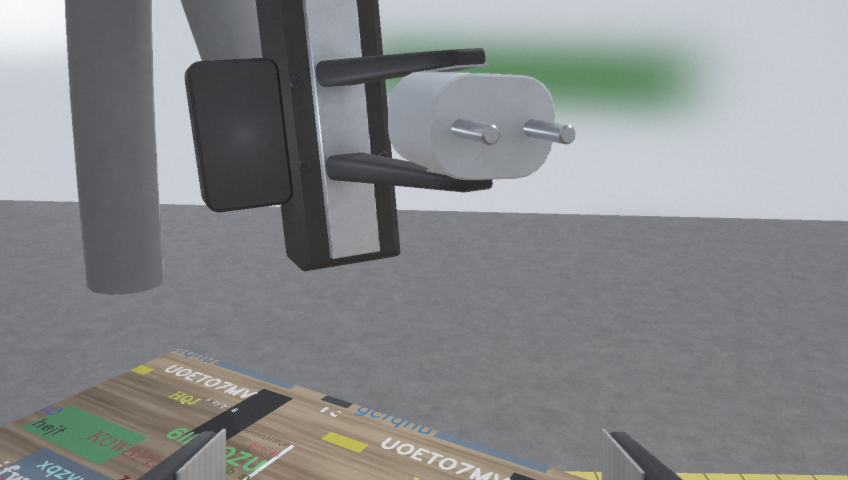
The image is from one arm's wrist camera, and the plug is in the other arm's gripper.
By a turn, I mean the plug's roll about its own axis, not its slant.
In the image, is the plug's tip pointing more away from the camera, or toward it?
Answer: Toward
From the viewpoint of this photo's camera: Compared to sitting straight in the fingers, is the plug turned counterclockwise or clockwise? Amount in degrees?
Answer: Clockwise, 5°
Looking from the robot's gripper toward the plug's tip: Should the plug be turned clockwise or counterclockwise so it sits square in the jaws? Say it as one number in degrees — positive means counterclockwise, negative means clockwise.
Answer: -5
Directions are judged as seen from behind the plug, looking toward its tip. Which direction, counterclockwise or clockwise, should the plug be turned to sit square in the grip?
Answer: Clockwise
